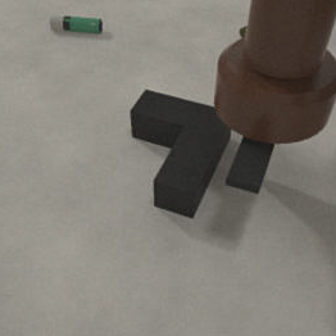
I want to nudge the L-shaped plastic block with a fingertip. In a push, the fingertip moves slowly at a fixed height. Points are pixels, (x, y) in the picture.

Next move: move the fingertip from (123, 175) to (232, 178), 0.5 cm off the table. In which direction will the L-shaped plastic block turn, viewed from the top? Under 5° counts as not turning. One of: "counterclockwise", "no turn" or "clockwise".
counterclockwise
